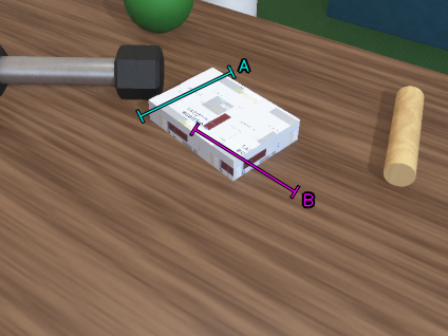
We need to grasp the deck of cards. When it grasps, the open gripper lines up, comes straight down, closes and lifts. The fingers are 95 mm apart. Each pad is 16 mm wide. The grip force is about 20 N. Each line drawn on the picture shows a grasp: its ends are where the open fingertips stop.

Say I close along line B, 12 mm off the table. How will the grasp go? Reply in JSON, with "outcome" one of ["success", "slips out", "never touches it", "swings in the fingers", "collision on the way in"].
{"outcome": "collision on the way in"}
